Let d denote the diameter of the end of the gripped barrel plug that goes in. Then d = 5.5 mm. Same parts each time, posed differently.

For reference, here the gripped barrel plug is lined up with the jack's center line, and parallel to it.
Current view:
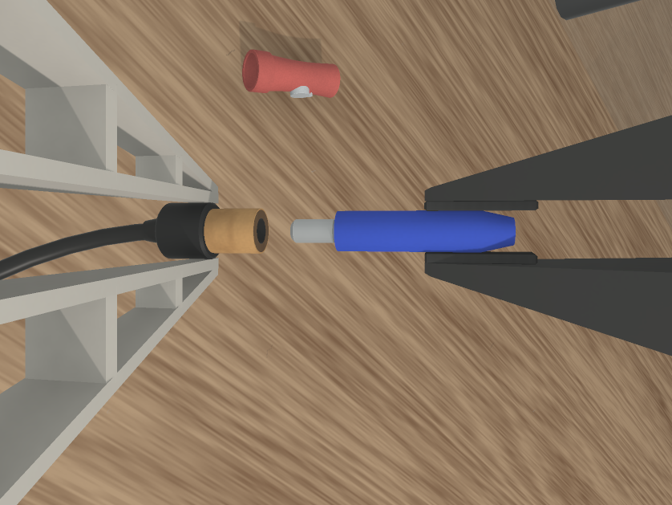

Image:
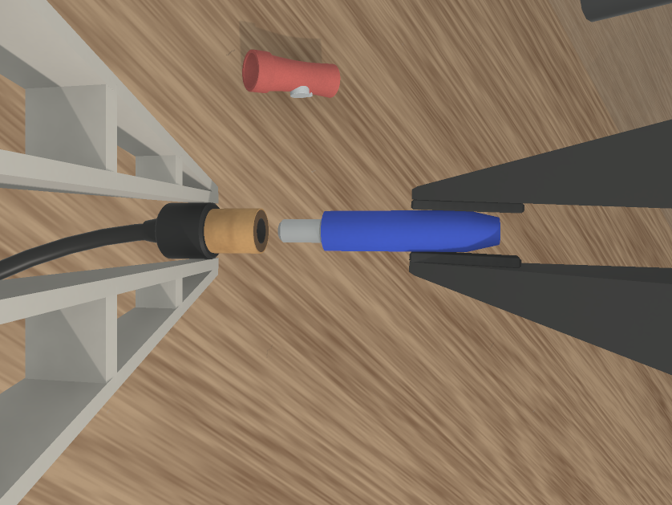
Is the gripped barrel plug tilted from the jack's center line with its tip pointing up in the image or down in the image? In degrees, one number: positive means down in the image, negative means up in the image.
0

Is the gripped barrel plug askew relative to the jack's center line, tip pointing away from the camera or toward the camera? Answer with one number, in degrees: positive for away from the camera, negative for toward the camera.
0

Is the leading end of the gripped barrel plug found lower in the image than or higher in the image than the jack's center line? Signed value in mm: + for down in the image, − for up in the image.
0.0

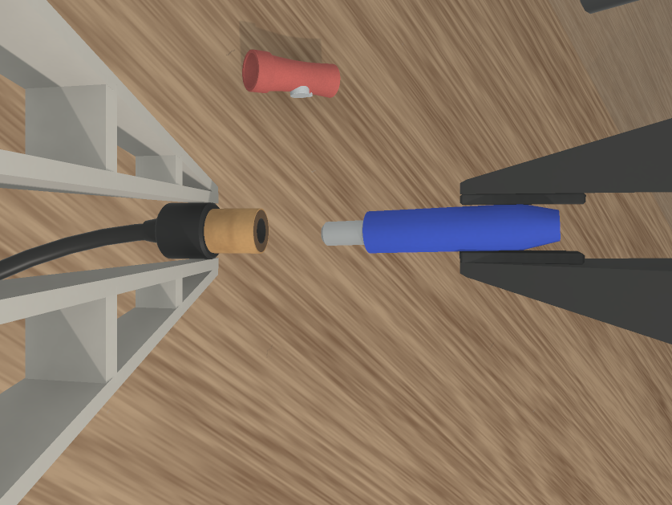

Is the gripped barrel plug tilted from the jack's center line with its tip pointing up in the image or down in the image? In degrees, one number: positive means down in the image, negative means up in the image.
+2

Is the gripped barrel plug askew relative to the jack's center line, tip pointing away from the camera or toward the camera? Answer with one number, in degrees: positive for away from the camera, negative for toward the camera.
+10

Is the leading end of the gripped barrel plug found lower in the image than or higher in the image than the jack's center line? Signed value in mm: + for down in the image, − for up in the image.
+0.7

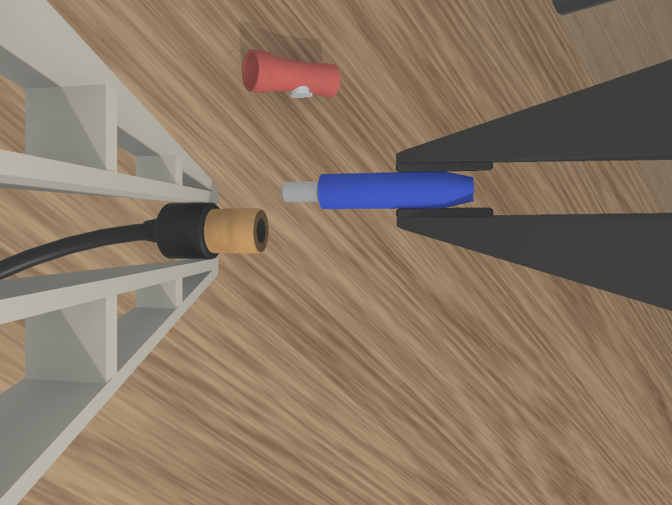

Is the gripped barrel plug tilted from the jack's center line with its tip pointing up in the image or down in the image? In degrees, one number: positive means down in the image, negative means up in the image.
0

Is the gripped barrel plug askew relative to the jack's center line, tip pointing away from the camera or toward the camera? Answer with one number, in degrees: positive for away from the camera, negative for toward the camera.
+1

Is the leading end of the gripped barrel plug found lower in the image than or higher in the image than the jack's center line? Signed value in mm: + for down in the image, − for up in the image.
-9.8

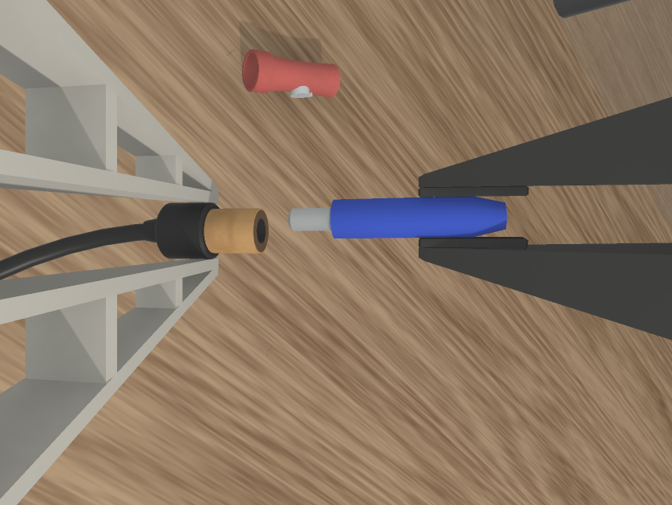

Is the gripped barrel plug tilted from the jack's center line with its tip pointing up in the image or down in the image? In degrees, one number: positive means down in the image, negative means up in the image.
+1

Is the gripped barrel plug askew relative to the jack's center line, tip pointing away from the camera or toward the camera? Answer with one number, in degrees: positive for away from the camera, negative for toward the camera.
0

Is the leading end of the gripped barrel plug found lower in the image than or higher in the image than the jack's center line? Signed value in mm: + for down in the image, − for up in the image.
-2.7

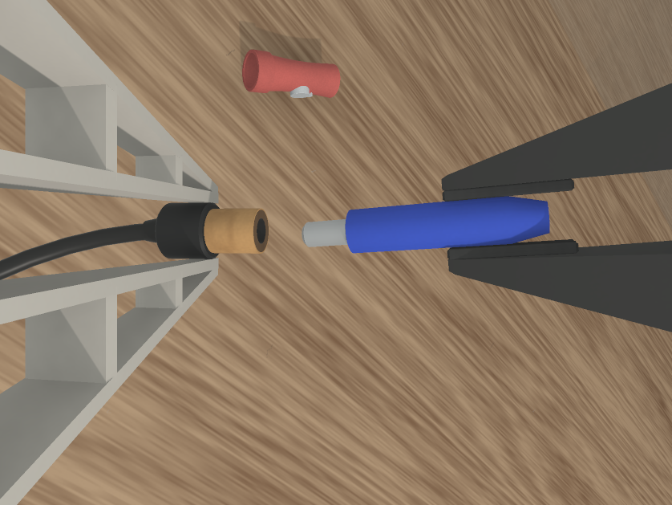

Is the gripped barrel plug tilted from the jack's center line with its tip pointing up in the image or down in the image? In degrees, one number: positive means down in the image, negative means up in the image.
+4

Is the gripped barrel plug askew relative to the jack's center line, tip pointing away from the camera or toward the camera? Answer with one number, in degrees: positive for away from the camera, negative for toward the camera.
+8

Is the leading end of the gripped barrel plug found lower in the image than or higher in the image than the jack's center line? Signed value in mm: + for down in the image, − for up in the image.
+0.9

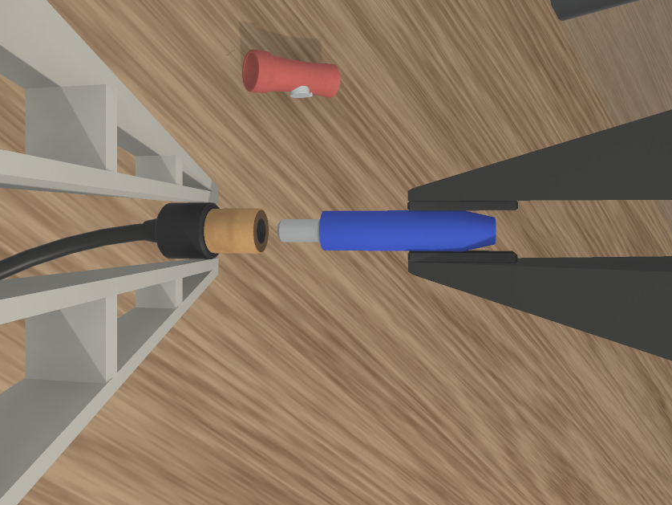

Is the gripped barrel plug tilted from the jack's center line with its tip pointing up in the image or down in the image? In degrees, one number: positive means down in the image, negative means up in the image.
0

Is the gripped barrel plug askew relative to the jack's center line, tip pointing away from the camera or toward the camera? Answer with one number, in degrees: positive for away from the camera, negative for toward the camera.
0

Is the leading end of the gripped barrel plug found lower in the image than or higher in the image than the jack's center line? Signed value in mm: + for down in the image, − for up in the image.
-0.1
